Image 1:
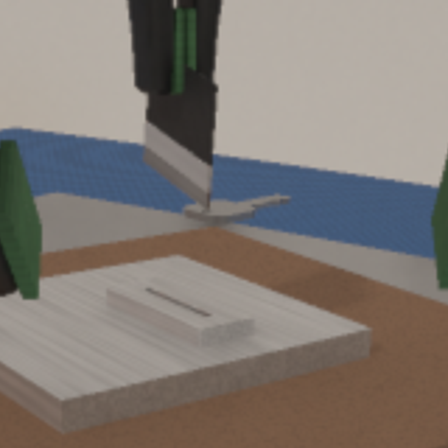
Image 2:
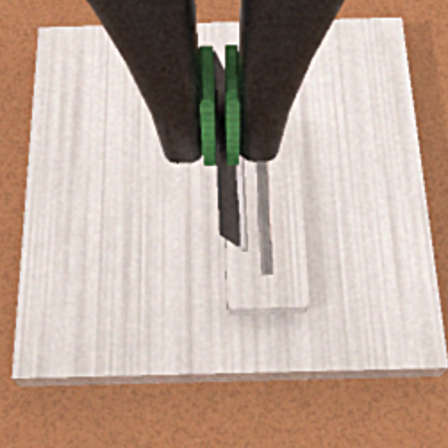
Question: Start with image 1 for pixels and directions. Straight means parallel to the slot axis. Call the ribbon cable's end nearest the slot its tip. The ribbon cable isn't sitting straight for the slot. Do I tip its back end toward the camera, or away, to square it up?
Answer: Away

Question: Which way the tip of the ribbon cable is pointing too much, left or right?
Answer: It points too much to the left.

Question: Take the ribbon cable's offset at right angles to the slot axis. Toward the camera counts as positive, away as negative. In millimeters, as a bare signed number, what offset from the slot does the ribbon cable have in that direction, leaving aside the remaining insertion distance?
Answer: 7.4

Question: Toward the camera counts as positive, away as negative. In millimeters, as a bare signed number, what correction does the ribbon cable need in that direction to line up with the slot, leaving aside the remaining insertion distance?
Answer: -7.4

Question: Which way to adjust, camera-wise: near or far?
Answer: Far.
